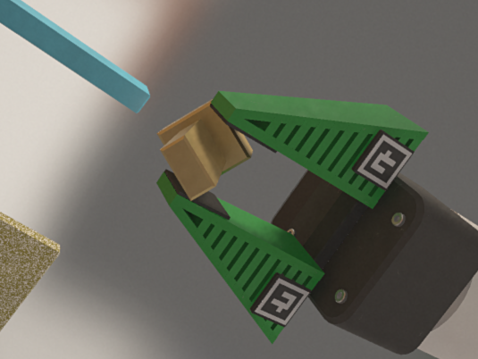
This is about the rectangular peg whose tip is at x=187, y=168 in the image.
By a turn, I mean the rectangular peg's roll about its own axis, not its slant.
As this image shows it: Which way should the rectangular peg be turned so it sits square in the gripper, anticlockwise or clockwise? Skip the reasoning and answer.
Anticlockwise

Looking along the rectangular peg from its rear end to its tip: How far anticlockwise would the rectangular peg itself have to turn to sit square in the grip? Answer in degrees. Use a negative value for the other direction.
-24.9
